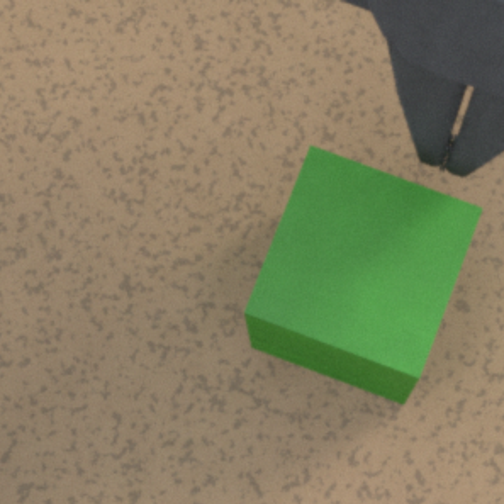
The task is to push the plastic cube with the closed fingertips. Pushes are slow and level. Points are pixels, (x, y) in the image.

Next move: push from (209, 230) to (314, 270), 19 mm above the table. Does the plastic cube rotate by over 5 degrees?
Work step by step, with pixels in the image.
In the image, it goes mostly right.
The center of mass is at (359, 282). Projected to the push's height, it's at (358, 288).
The push's line passes through the center of mass.
Pushing right, through the center of mass, slides it with almost no turn.
Answer: No.
